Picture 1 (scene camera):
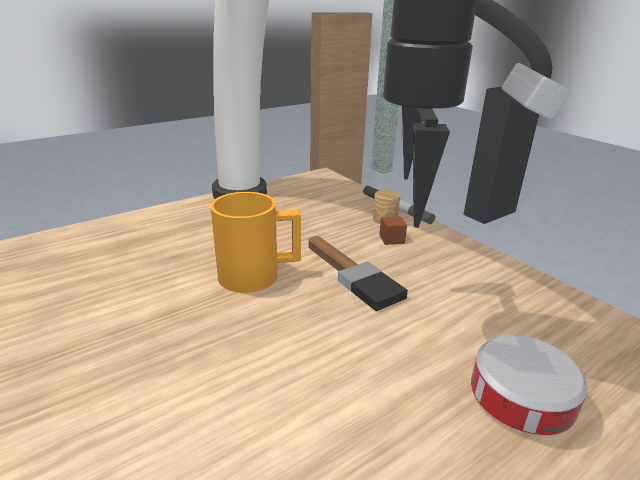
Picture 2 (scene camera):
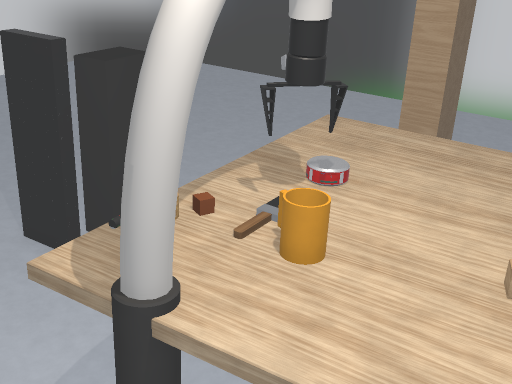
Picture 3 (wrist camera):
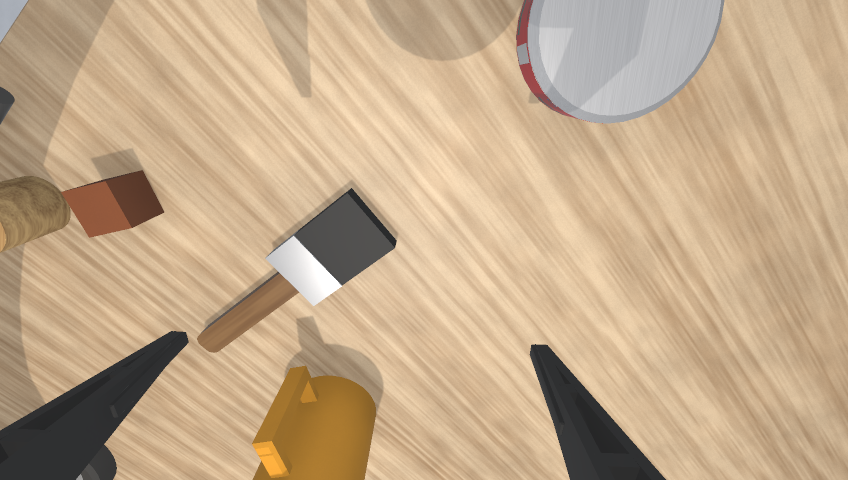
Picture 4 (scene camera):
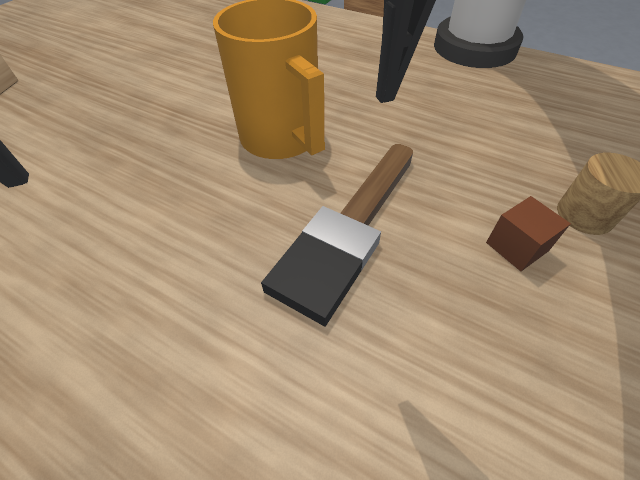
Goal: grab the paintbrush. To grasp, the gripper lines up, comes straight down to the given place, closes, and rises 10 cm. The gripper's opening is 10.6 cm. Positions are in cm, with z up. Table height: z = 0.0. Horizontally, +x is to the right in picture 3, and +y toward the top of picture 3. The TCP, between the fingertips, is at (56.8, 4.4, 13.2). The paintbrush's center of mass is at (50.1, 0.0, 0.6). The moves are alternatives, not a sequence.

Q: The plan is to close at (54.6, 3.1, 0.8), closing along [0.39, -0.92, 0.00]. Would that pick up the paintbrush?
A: Yes.

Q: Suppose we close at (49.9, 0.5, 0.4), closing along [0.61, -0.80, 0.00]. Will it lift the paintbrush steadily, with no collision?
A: Yes

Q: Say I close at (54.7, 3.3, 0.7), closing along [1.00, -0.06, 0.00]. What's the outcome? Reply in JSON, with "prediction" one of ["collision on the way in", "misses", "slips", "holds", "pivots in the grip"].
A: {"prediction": "slips"}

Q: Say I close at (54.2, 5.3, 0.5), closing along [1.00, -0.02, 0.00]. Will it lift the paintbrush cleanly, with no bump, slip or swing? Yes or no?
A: No

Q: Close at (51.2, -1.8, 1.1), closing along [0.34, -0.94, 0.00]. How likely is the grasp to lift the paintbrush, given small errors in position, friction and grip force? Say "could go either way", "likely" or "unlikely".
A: could go either way

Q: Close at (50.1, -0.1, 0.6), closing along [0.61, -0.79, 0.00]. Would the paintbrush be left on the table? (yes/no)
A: no
